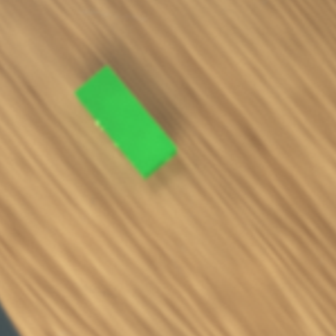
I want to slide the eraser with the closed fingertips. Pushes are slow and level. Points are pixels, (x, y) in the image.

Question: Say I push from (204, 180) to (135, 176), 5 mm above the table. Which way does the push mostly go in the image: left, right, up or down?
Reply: left

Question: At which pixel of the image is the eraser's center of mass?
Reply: (126, 123)

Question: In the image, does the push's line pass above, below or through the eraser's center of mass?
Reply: Below it

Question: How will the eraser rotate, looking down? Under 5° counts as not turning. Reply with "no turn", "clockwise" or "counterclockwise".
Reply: clockwise
